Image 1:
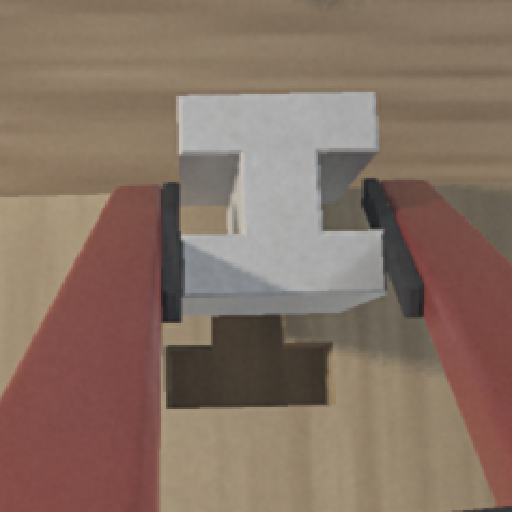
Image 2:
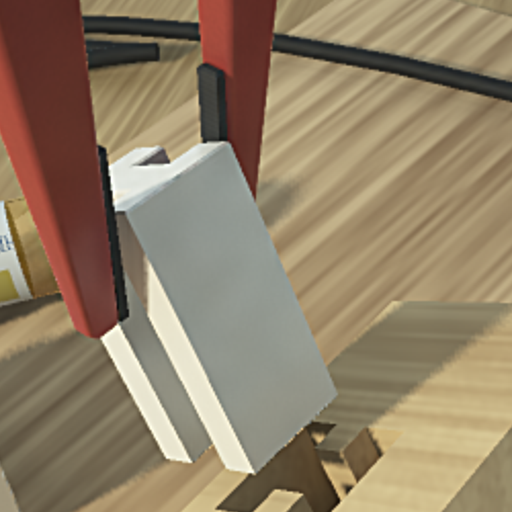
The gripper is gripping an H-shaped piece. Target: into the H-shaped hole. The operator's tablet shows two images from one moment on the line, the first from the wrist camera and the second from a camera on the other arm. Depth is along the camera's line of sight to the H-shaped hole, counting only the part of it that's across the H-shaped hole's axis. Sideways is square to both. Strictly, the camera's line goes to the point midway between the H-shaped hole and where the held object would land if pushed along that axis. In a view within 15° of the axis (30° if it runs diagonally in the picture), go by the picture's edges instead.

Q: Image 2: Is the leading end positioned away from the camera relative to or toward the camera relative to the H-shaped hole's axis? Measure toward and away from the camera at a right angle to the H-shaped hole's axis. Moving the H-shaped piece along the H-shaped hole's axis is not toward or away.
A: away
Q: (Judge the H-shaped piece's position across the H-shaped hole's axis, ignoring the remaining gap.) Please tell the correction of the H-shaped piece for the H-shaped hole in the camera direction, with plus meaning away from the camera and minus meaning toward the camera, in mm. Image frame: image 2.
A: -11 mm
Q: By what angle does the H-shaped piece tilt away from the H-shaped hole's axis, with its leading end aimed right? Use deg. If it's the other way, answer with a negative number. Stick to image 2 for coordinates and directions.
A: -2
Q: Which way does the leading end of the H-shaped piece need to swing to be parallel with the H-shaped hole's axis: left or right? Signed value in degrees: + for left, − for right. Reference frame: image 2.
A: -2
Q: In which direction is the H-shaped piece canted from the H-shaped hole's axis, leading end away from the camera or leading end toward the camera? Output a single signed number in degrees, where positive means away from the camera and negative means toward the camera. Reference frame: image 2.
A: 0
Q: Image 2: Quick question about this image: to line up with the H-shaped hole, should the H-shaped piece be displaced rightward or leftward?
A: It should be displaced rightward.
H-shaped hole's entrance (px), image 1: (247, 320)
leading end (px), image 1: (257, 235)
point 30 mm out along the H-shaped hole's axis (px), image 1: (250, 306)
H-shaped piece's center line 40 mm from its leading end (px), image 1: (275, 202)
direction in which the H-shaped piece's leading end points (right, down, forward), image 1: [-0.01, 0.27, 0.96]
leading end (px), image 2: (252, 428)
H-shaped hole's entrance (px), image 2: (308, 470)
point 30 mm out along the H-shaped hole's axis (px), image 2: (235, 331)
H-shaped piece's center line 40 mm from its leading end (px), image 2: (157, 233)
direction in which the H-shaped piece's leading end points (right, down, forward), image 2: [0.31, 0.78, 0.55]
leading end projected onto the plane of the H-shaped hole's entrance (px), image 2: (268, 457)
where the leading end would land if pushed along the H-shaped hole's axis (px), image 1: (257, 240)
